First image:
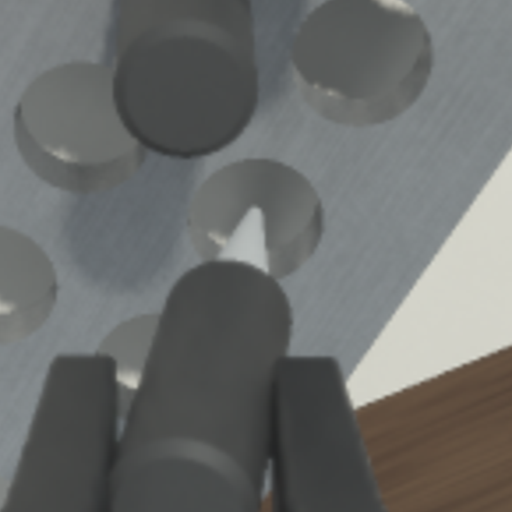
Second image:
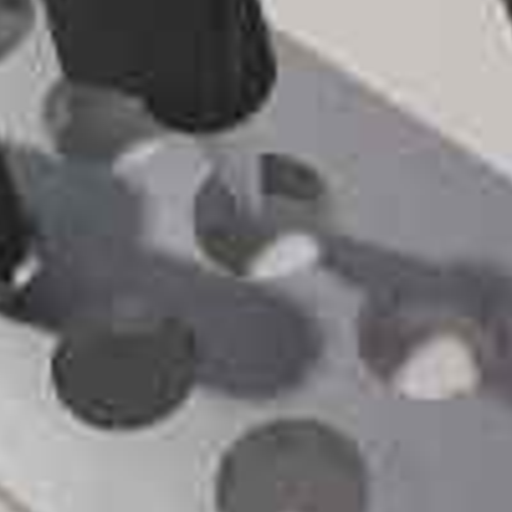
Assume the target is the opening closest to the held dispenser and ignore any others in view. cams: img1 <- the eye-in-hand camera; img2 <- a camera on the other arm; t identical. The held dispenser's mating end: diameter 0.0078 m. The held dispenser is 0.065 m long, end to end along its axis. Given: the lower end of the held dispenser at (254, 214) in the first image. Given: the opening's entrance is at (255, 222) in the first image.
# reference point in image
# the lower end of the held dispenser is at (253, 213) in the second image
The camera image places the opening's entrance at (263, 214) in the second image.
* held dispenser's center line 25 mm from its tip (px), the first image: (231, 307)
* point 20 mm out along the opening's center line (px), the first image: (262, 308)
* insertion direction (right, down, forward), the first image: [-0.01, -0.48, 0.88]
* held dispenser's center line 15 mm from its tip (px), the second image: (229, 143)
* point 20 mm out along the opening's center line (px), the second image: (252, 96)
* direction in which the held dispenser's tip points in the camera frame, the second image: [0.08, 0.28, 0.96]
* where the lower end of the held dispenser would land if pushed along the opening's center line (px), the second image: (253, 214)
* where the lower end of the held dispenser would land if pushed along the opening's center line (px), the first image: (254, 213)
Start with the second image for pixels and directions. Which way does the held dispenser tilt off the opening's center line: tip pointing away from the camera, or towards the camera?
away
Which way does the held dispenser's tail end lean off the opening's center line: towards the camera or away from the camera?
towards
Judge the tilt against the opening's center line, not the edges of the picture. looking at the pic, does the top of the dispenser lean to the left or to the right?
left
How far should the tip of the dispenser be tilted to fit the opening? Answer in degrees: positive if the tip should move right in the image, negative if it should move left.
-5.4°
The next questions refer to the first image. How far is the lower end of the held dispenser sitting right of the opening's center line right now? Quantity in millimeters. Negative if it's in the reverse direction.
-0.1
